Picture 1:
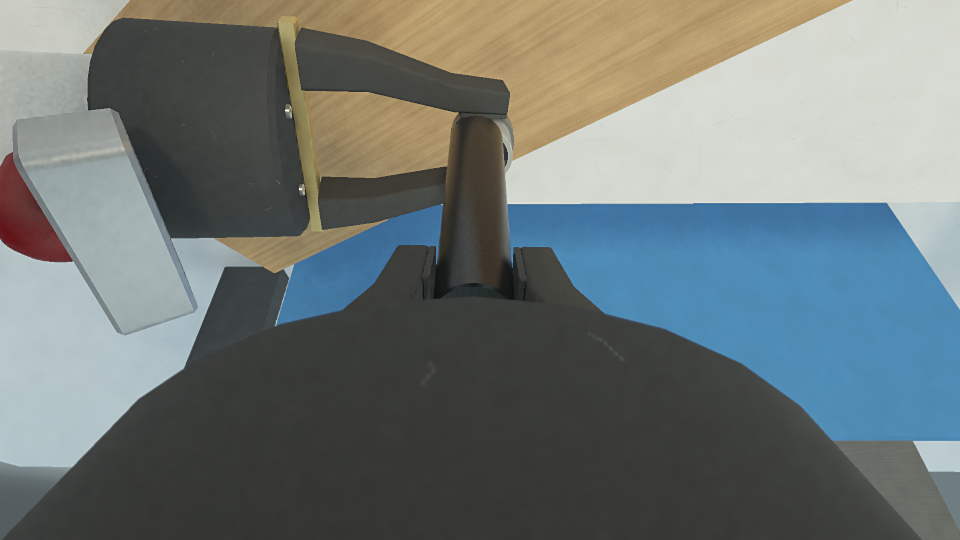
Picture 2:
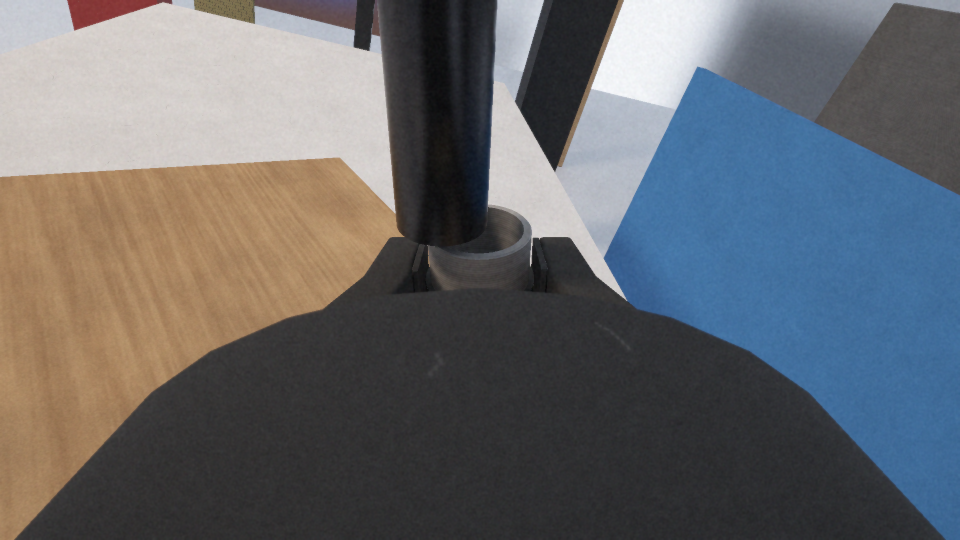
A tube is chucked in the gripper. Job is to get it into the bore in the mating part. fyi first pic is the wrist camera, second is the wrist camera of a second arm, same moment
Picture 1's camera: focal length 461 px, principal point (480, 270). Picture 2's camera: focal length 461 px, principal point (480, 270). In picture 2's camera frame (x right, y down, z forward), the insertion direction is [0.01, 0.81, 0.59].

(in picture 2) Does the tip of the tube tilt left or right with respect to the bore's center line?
left
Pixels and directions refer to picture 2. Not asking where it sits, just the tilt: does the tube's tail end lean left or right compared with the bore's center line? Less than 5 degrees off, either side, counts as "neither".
neither
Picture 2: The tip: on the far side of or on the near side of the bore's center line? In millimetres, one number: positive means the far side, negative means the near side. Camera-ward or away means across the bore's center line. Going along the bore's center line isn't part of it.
-2.9
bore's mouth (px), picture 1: (482, 157)
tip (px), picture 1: (476, 140)
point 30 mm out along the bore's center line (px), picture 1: (482, 193)
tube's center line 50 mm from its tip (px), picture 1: (475, 211)
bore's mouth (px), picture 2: (479, 228)
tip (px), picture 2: (442, 221)
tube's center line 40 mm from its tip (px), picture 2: (438, 37)
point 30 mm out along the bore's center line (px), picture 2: (478, 106)
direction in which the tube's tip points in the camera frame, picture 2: [-0.03, 0.81, 0.59]
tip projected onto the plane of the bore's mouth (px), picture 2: (443, 235)
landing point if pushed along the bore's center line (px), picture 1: (476, 136)
